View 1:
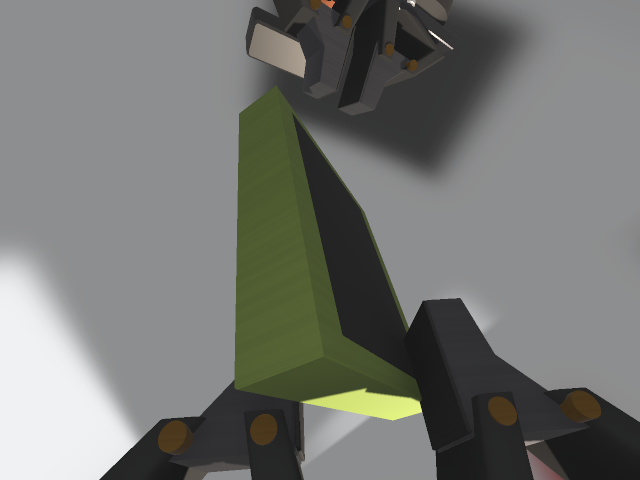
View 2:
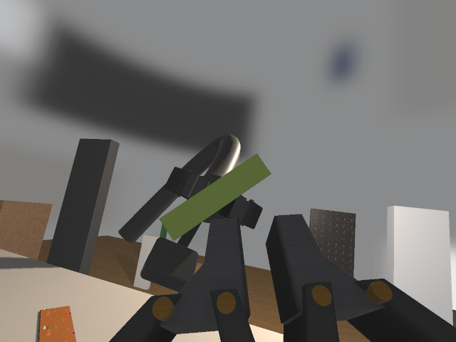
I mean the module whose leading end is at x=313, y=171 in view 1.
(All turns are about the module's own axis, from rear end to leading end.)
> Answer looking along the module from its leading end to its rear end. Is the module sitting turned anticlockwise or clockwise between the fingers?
clockwise

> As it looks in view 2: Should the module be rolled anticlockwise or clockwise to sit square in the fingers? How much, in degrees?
anticlockwise, 31°

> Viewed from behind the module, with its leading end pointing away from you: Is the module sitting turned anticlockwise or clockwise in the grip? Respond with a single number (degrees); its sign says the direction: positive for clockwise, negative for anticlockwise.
-31
